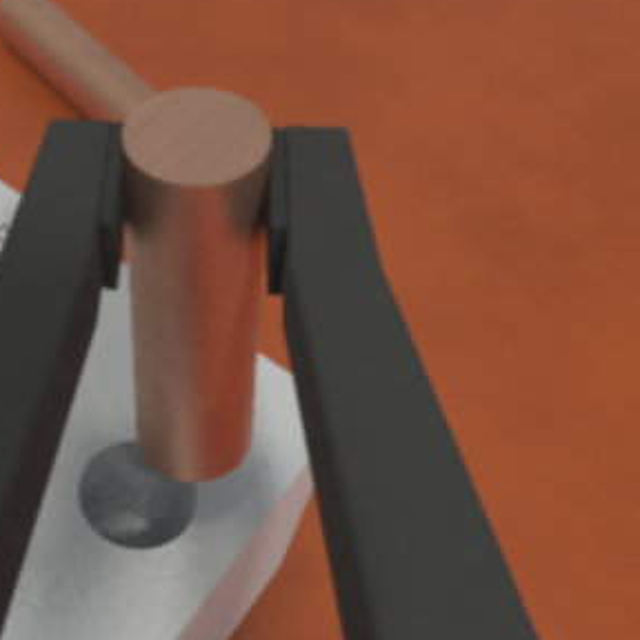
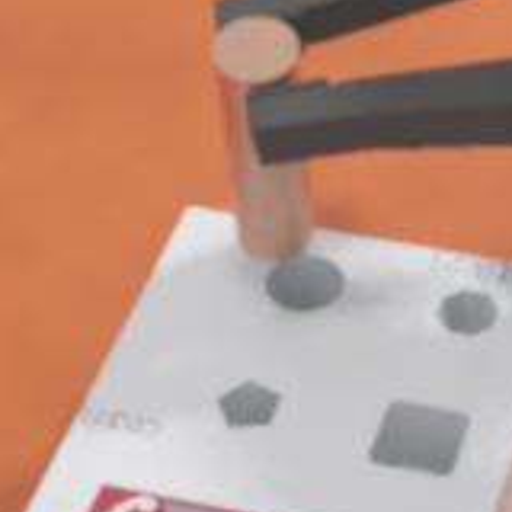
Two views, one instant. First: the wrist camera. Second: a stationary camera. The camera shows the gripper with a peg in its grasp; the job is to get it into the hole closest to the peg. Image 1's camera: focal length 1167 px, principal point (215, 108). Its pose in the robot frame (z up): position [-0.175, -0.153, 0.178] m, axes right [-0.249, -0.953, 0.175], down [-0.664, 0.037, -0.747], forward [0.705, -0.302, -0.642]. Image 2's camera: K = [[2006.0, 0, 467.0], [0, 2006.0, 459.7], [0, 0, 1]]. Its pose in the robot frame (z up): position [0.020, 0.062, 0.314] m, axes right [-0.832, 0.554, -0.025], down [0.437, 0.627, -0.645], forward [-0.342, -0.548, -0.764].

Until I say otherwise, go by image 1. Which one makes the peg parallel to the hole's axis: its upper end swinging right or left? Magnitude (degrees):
right, 9°
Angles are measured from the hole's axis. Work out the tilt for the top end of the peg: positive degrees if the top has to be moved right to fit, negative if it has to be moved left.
+9°
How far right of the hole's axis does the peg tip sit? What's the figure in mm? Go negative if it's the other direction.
4.9
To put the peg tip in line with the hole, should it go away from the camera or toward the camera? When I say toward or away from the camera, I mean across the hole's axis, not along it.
toward
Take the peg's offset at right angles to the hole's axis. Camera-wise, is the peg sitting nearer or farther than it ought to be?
farther
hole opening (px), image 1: (138, 493)
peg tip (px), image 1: (194, 431)
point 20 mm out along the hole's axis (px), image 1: (160, 401)
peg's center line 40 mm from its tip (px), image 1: (196, 203)
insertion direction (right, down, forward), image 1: [-0.17, 0.75, 0.64]
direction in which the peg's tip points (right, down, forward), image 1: [-0.02, 0.76, 0.64]
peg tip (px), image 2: (274, 231)
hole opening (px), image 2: (305, 282)
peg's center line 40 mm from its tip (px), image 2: (259, 87)
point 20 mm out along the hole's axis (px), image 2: (295, 205)
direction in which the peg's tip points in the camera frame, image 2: [-0.02, 0.52, 0.85]
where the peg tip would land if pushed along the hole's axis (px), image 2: (279, 267)
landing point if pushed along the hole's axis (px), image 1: (182, 472)
